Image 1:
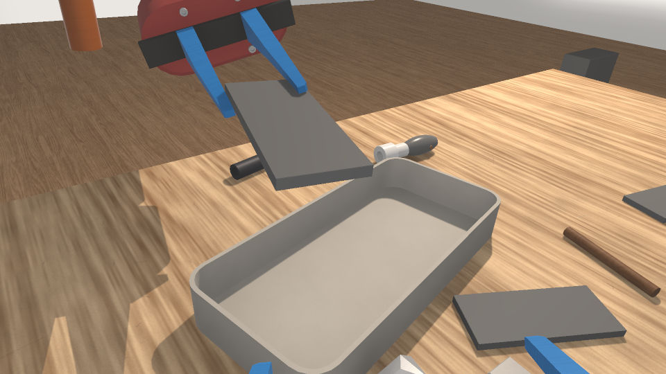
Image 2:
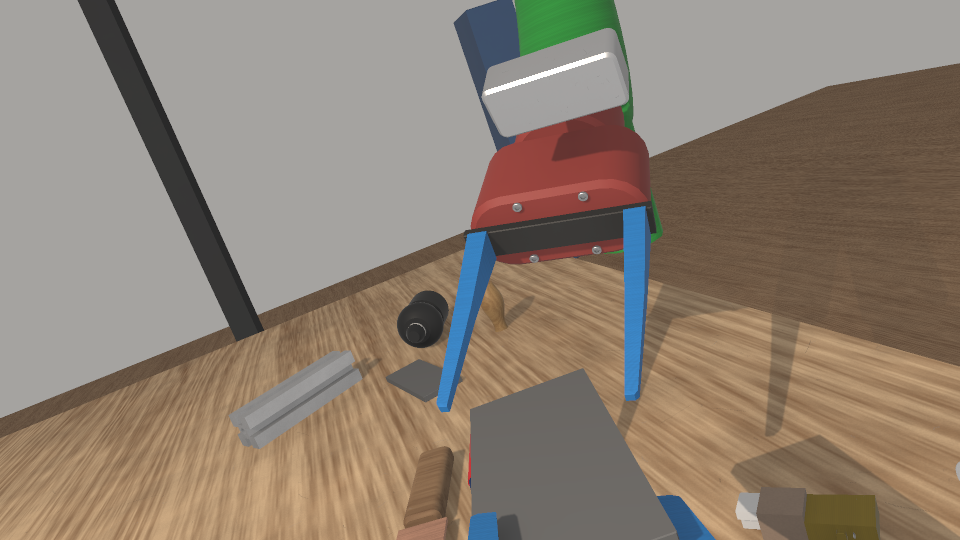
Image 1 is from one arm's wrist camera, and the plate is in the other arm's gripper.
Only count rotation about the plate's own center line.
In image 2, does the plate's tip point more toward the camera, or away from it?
away
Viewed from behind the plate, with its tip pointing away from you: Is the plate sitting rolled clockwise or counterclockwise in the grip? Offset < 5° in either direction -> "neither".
counterclockwise
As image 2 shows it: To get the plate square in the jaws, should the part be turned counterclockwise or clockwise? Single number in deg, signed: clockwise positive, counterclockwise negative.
15.2
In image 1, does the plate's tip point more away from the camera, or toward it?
toward
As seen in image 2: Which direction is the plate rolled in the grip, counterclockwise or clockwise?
counterclockwise
